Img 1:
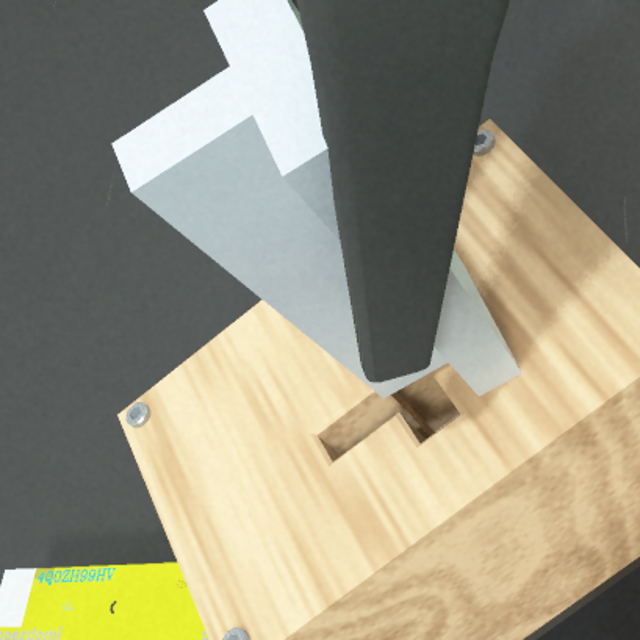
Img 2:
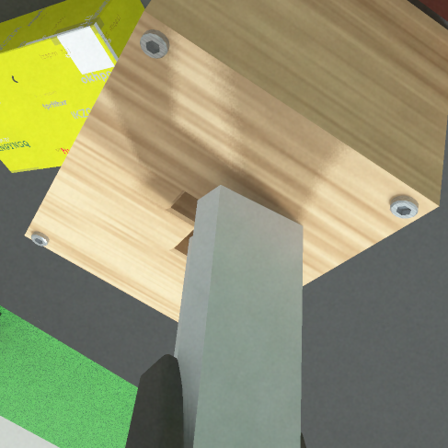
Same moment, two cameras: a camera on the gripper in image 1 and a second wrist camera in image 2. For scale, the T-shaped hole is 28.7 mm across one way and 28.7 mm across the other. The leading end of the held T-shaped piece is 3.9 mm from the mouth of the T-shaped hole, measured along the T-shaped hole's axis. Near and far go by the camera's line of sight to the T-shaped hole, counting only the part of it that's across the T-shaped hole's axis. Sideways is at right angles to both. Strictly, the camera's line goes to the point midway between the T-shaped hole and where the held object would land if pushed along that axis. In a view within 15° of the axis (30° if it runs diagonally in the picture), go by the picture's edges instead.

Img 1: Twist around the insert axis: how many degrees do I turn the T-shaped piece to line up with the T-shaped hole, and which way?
9°, counterclockwise
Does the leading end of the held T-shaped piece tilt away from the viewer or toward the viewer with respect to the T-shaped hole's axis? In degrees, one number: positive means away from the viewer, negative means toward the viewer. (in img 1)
14
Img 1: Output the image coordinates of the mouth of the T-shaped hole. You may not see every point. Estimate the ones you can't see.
(374, 407)
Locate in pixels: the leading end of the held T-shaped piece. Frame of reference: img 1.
(433, 350)
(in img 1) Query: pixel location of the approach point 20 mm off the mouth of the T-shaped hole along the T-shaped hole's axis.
(330, 364)
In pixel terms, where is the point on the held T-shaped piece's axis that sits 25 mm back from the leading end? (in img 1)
(396, 309)
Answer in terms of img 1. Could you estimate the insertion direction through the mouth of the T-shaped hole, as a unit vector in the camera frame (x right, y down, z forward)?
[0.45, 0.42, 0.79]
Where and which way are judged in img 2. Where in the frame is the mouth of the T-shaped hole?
(204, 239)
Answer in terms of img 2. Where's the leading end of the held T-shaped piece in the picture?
(230, 225)
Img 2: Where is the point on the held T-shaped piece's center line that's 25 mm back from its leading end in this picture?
(222, 309)
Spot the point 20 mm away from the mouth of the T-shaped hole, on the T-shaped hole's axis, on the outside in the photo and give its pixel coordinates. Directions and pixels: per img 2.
(182, 293)
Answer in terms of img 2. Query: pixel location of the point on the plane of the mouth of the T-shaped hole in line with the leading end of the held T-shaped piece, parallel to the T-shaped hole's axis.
(234, 215)
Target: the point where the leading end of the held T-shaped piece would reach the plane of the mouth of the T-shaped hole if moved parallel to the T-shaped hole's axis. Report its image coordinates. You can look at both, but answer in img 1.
(440, 359)
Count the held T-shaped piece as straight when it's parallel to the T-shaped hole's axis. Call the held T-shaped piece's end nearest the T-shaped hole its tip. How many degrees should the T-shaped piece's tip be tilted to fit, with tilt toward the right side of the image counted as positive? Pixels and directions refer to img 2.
13°
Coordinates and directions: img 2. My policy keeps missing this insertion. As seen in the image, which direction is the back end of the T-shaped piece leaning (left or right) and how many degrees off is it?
Right, 13 degrees
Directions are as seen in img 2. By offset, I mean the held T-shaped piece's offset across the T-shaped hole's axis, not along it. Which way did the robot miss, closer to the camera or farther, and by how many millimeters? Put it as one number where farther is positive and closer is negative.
-16.9 mm
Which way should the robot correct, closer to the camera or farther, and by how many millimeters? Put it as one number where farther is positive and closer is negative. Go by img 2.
+16.9 mm
